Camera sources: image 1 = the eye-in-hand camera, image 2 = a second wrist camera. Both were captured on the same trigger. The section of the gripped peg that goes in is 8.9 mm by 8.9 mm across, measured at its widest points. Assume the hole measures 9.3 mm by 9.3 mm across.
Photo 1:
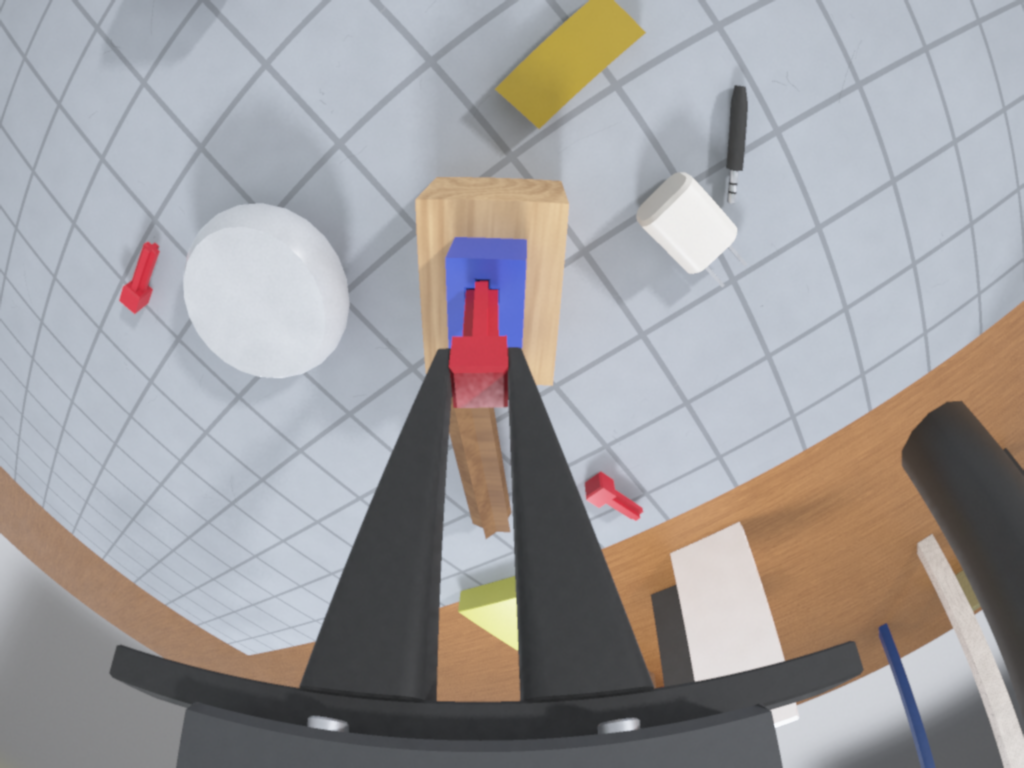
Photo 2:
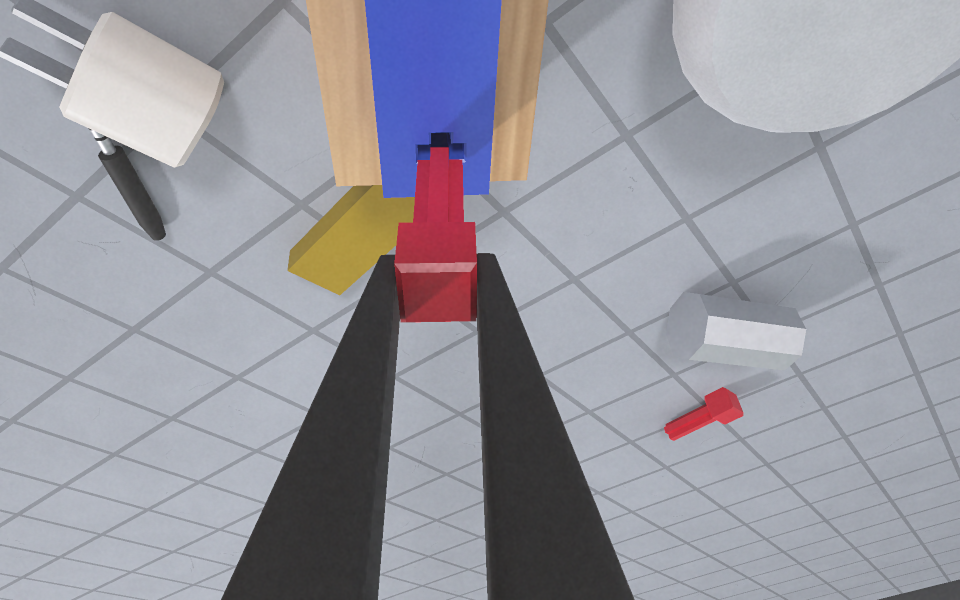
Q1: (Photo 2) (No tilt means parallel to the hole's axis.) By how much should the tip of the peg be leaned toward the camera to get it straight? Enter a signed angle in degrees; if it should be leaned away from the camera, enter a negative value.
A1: 8°

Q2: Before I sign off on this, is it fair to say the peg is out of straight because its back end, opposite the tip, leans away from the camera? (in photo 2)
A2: No

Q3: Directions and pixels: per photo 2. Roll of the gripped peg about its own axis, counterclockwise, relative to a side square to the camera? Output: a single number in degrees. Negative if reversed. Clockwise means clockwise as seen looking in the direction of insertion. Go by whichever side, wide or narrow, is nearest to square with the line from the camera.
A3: 3

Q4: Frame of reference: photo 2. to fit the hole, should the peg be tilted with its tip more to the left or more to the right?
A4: left

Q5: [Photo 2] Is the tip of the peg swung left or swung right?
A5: It's swung right.

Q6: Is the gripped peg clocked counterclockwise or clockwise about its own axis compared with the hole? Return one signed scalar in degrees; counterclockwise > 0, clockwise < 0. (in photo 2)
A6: 1

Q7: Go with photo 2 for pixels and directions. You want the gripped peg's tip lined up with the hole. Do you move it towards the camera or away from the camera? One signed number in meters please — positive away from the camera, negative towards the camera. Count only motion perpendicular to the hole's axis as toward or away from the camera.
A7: -0.0013

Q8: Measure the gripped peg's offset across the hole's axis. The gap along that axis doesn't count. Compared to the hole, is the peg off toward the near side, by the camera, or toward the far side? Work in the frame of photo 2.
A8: Toward the far side, 1.3 mm.
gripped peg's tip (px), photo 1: (482,294)
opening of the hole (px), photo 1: (481,295)
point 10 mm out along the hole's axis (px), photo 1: (478,310)
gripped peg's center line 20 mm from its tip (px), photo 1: (480,337)
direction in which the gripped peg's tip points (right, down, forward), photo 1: [-0.03, -0.68, 0.74]
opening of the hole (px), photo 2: (441,153)
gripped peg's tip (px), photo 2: (440,166)
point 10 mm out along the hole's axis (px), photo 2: (444,185)
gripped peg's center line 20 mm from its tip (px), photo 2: (439,224)
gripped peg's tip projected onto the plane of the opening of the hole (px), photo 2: (439,158)
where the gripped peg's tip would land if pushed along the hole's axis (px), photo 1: (482,290)

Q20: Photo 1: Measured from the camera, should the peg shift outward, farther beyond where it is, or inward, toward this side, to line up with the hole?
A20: Outward
